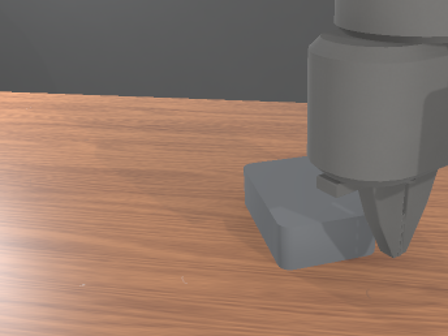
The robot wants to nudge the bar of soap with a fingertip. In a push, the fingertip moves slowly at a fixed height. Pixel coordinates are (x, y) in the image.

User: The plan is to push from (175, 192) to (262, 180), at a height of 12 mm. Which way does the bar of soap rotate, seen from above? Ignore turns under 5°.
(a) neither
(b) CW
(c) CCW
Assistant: b
